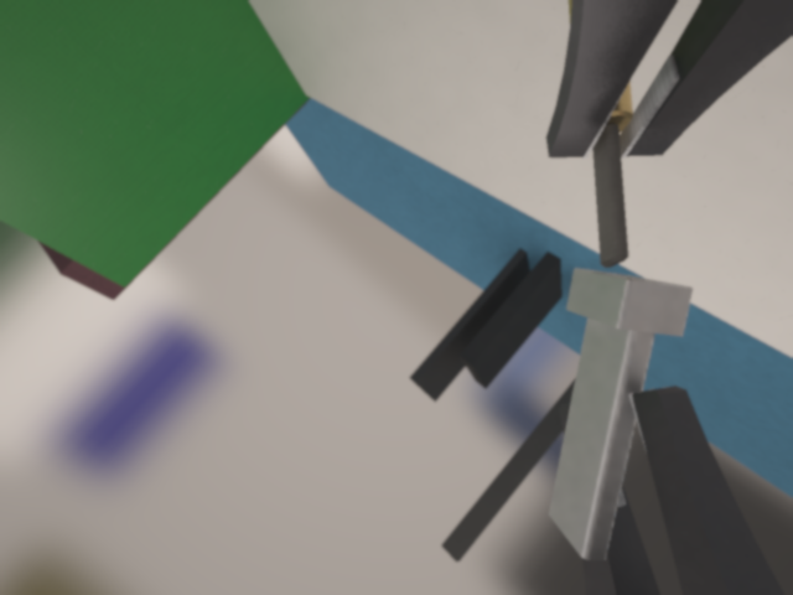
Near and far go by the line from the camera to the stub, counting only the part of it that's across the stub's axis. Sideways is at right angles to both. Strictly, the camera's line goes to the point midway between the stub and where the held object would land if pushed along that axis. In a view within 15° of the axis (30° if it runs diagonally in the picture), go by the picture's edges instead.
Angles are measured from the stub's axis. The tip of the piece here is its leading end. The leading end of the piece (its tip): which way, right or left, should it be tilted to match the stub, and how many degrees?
Left, 14.4°
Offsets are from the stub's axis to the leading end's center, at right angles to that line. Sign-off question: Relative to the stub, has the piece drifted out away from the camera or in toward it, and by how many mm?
In toward the camera, 4.2 mm
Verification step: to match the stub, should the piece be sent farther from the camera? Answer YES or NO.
YES
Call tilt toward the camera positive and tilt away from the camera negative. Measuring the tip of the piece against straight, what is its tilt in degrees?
+10.6°
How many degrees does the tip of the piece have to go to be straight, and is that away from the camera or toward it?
10.6°, away from the camera
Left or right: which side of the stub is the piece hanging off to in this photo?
right
